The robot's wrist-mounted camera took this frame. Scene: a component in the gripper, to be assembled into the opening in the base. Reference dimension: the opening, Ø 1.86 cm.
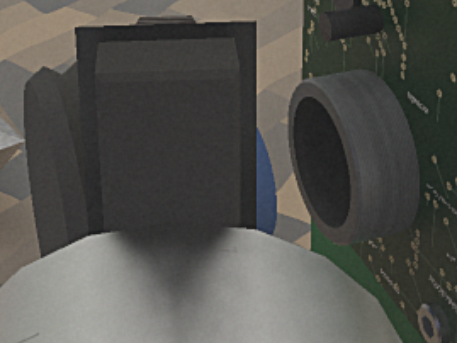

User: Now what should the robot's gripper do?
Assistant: It's lined up and straight, so slide it straight in.

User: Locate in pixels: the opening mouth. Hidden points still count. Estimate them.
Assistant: x=320, y=161

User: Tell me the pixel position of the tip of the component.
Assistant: x=252, y=175

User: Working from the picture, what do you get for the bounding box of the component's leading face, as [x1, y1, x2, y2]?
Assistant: [230, 113, 277, 238]

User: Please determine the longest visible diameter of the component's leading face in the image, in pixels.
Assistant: 128

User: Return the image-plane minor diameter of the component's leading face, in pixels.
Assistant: 39

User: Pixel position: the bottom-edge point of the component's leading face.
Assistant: x=266, y=238

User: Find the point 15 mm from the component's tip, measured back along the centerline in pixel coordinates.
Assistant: x=149, y=196

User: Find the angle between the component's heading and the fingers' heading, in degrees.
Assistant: 74

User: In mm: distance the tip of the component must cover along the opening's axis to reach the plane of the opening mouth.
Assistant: 10.4 mm

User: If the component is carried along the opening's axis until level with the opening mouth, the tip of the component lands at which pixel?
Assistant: x=320, y=160
